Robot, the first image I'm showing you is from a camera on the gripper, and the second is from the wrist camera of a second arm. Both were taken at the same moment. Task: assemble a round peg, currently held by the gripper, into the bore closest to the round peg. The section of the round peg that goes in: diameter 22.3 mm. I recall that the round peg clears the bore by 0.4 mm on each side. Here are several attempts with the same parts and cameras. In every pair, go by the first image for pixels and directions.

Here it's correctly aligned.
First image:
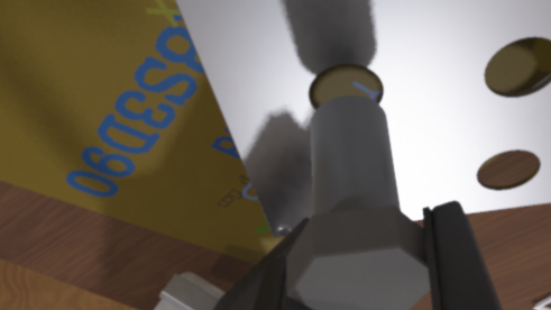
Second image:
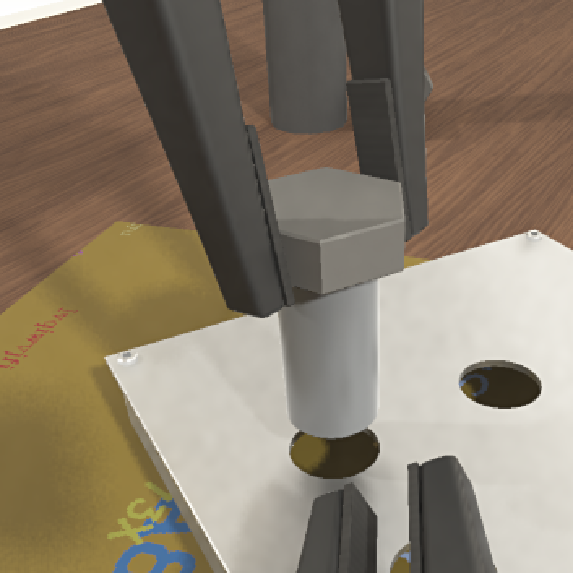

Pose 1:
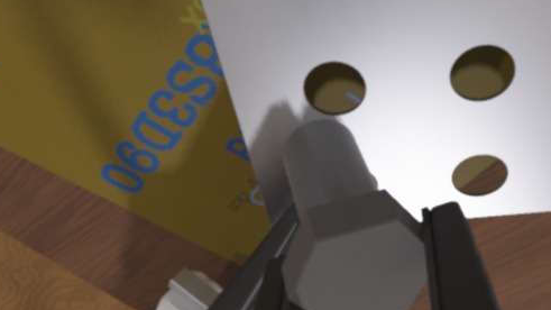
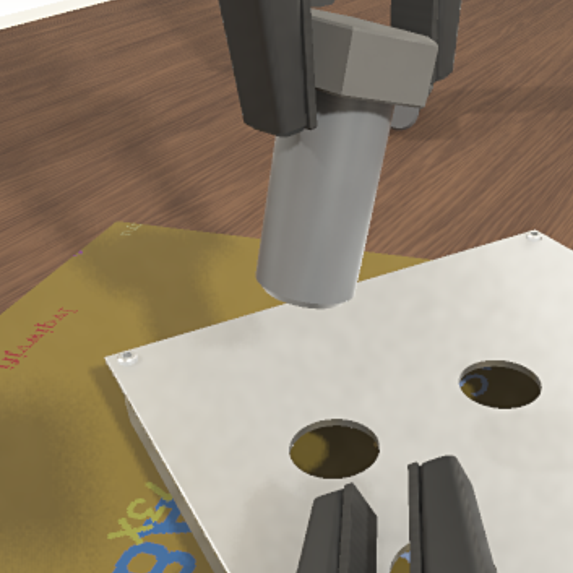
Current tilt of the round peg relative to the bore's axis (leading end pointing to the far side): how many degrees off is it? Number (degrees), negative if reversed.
5
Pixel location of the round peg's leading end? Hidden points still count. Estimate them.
(318, 147)

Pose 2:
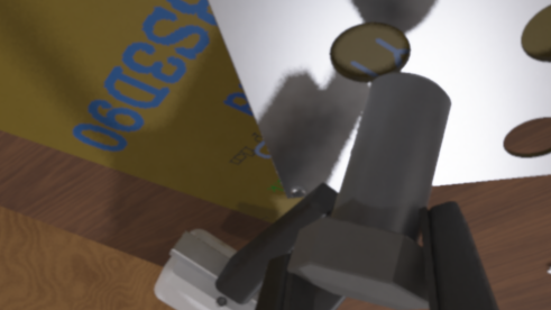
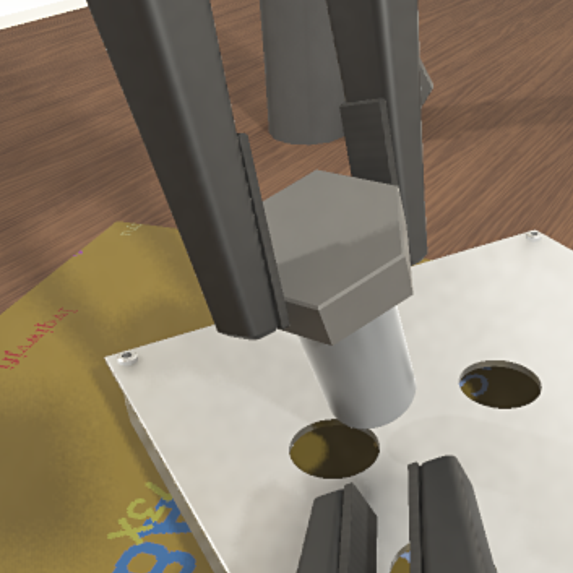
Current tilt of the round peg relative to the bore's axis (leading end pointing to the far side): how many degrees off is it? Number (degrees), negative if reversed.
-11
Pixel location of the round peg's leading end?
(412, 91)

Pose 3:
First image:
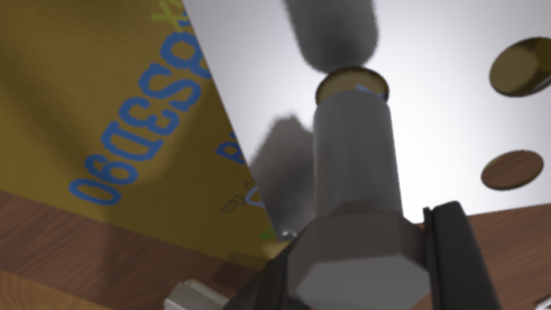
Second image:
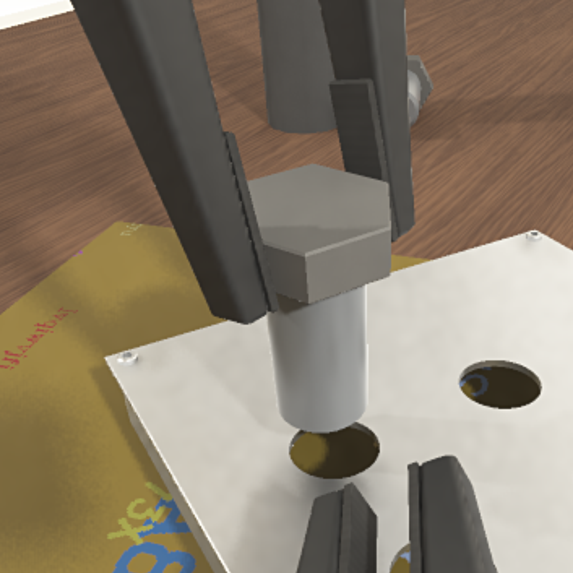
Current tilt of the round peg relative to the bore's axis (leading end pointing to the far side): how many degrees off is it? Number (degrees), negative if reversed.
-4
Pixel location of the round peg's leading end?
(351, 112)

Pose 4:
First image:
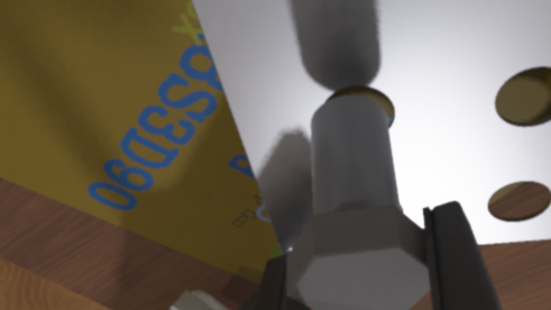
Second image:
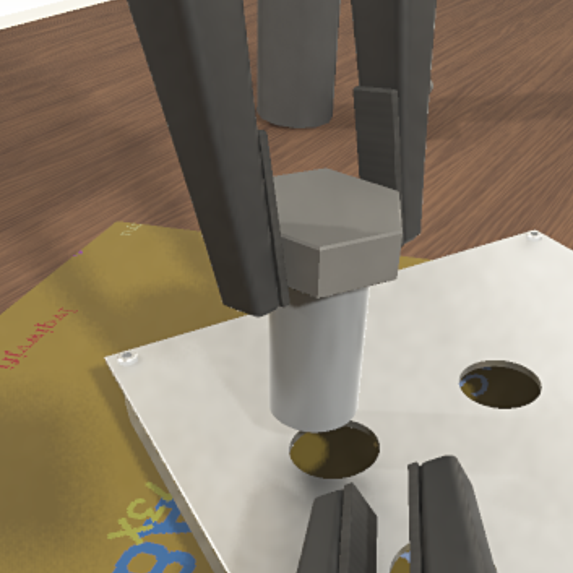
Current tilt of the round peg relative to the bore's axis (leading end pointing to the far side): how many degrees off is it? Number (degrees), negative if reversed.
-4
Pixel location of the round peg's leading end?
(348, 119)

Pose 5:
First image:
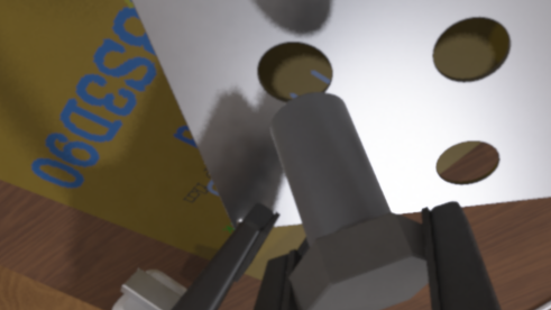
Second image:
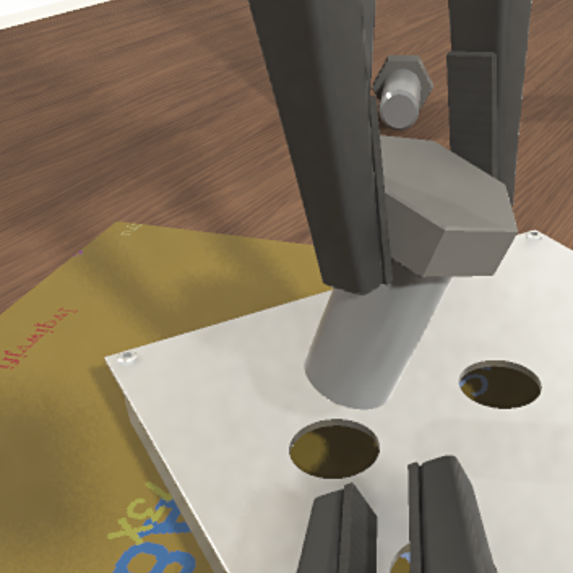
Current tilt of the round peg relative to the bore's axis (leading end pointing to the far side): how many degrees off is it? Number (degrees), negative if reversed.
-11
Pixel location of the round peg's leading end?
(306, 114)
